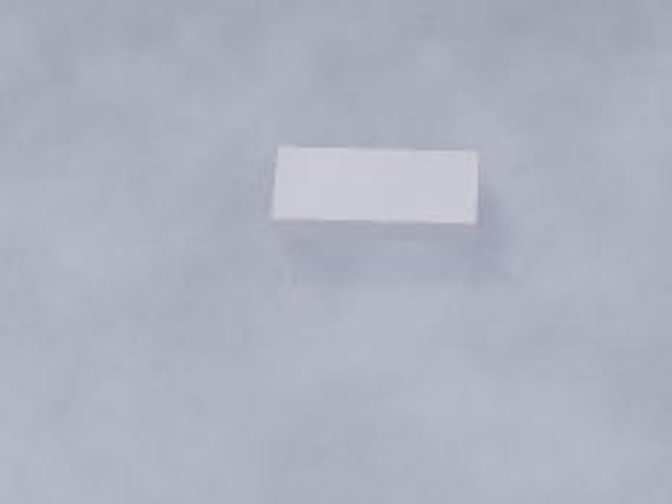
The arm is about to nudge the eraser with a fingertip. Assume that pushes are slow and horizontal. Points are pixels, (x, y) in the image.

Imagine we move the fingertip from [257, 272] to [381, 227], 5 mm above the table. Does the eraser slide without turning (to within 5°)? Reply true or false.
true
